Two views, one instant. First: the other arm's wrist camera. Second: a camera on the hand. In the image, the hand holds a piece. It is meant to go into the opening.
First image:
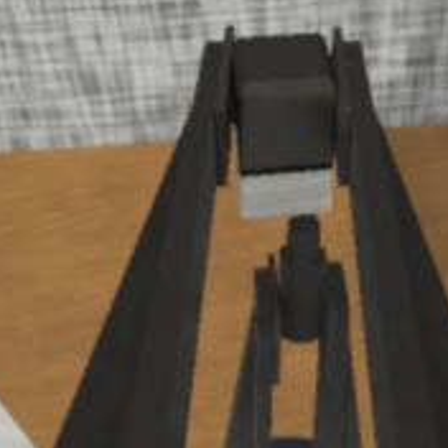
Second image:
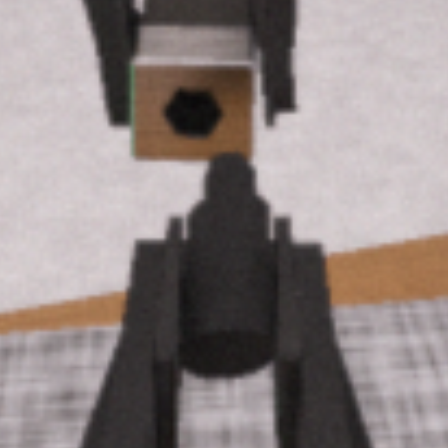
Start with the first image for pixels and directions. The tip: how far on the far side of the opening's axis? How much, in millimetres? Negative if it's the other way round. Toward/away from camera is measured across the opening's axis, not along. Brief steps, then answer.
The first image: tip at (304, 221), opening at (281, 183)
The second image: tip at (230, 172), opening at (193, 113)
Let g be the gap along the axis, d the offset away from the first image's camera, and s the offset to the right in the first image
s ≈ 3.7 mm
In the first image it looks 5.5 mm out along the axis: 0.66 g - 0.75 d + 0.02 s = 5.5
In the second image it looks 5.4 mm out along the axis: 0.46 g + 0.87 d - 0.18 s = 5.4
Solving: g = 10.1 mm, d = 1.6 mm
=> 1.6
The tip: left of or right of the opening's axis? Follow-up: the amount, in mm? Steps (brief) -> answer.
Tip at (304, 221), opening at (281, 183)
Gap along the axis ≈ 10.1 mm
Pushed straight in, it lands at (306, 175)
Its miss has a component of 25.1 px right
Scale that way ≈ 6.73 px/mm
Offset = 25.1 / 6.73 = 3.7 mm
=> 3.7 mm right
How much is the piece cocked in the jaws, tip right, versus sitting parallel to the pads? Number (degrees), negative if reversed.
0
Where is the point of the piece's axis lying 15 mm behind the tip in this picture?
(301, 281)
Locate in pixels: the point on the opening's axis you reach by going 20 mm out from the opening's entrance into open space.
(279, 270)
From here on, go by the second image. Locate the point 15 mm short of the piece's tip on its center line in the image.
(229, 258)
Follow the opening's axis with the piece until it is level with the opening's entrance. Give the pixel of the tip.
(230, 123)
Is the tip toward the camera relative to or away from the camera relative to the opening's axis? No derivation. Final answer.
Away
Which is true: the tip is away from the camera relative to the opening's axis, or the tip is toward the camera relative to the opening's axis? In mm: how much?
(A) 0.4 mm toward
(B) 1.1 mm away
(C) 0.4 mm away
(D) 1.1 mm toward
B
